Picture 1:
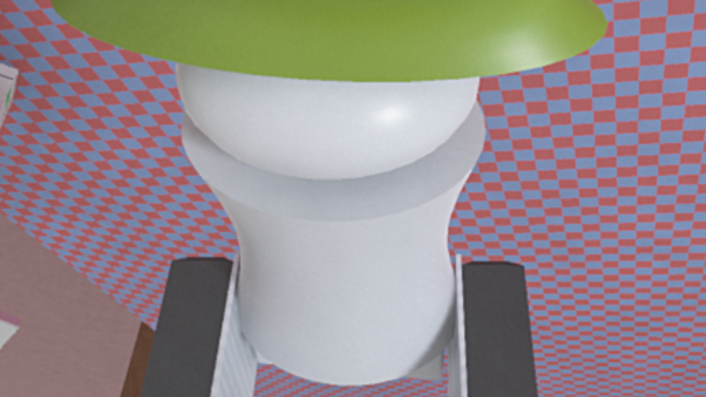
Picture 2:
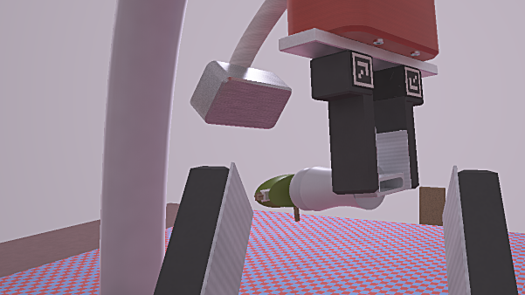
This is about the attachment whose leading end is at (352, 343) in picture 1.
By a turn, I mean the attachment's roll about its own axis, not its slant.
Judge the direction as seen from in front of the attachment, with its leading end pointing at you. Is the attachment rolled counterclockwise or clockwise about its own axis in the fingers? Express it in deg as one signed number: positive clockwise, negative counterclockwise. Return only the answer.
-5
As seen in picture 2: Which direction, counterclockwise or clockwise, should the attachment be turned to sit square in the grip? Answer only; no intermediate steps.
clockwise
